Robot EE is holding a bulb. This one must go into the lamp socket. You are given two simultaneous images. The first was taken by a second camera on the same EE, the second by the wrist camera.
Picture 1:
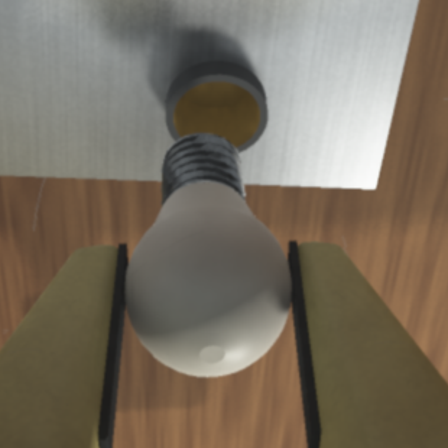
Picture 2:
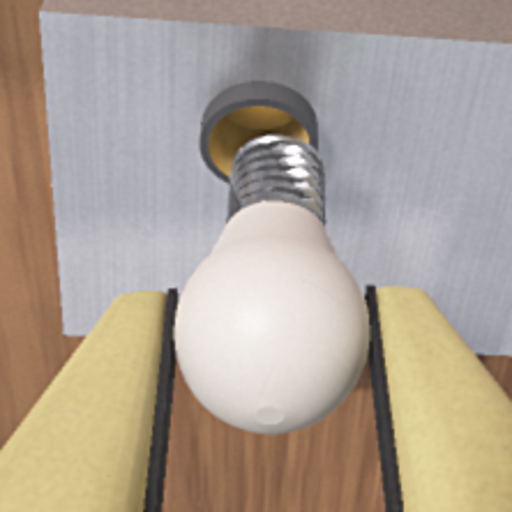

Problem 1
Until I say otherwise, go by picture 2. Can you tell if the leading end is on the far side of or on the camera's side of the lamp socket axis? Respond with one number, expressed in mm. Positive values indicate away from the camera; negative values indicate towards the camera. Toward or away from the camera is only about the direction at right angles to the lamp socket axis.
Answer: -3

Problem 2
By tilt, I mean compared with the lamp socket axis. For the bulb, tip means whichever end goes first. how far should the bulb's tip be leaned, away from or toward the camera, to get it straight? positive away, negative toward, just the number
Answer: +2°

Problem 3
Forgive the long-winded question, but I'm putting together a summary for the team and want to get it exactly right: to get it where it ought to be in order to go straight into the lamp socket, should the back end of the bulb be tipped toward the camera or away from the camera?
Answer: Toward

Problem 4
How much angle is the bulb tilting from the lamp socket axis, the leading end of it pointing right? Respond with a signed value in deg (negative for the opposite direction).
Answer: 1
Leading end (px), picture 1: (201, 162)
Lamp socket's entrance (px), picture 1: (217, 117)
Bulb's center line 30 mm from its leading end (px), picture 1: (210, 318)
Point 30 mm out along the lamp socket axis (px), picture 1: (224, 260)
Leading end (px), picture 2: (278, 168)
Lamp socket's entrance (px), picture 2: (259, 146)
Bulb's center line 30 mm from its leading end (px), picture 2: (271, 369)
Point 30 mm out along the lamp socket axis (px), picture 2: (253, 323)
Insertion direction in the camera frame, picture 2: [-0.02, -0.58, 0.82]
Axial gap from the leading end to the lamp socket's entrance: 8 mm
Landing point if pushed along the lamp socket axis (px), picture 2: (278, 130)
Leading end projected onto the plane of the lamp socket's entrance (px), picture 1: (200, 132)

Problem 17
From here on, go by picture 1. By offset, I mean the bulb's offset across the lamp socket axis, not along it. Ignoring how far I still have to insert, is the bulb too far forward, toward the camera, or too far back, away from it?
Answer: It's too far back.

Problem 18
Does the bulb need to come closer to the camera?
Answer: Yes.

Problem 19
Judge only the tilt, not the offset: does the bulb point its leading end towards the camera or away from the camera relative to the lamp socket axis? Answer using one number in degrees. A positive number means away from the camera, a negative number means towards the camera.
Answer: 2
